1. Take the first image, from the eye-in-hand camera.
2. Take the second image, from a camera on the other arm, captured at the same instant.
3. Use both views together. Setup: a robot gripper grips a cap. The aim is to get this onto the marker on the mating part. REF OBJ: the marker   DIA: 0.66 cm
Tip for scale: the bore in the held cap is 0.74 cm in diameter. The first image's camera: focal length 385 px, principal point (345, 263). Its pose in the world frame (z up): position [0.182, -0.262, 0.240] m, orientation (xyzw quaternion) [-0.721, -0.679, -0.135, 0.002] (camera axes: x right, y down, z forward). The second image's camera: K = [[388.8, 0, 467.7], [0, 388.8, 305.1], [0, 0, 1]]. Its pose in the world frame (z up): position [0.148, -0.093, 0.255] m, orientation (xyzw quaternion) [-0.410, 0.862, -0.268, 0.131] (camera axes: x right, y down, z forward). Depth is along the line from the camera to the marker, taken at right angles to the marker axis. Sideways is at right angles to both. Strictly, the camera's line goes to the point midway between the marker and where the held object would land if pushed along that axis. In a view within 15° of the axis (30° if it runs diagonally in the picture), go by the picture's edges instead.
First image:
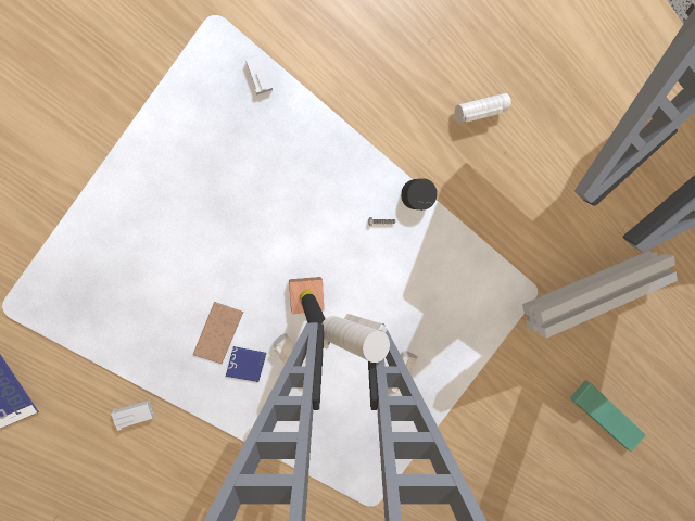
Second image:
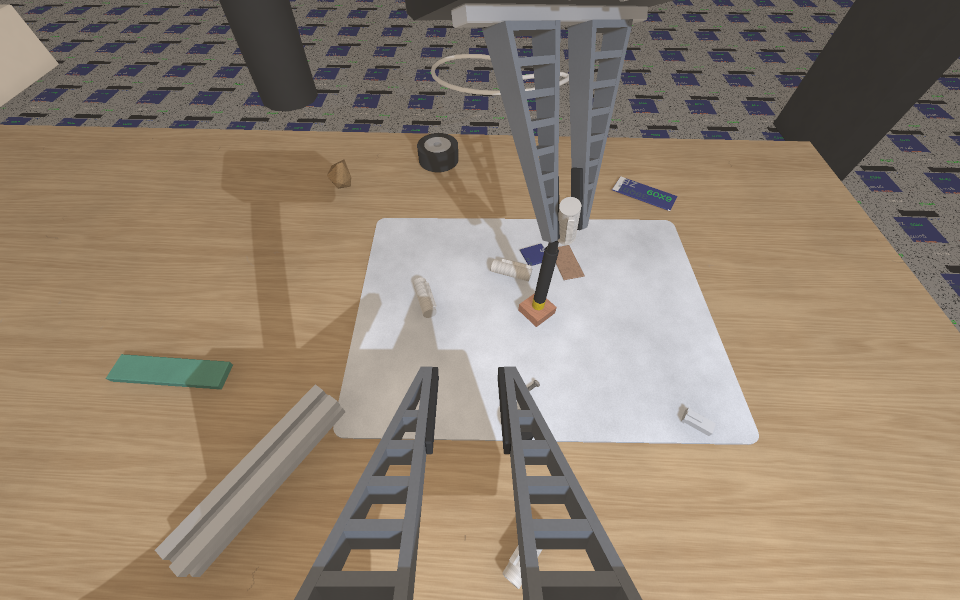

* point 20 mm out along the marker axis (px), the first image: (334, 367)
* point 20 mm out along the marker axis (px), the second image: (563, 204)
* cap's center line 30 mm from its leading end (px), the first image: (371, 344)

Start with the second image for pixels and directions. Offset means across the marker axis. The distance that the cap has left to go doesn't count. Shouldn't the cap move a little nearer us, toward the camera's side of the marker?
No

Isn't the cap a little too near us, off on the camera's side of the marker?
Yes
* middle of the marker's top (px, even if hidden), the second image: (556, 230)
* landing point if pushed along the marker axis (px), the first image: (330, 326)
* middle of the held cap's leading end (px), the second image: (566, 236)
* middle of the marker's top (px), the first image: (326, 346)

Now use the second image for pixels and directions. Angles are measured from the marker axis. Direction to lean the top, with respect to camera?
Away from the camera.
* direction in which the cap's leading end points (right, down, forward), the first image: [-0.48, -0.03, 0.87]
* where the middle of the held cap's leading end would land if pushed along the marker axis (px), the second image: (565, 240)
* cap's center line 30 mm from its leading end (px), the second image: (569, 209)
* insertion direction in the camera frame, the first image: [-0.20, -0.18, 0.96]
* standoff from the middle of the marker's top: 3.3 mm
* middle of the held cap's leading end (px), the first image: (332, 328)

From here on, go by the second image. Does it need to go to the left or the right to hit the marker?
left

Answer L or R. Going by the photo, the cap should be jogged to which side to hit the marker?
L

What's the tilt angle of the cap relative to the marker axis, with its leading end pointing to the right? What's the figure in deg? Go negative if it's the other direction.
4

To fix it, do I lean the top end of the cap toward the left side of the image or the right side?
Right side

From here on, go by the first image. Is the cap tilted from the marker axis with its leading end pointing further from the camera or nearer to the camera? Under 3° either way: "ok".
ok
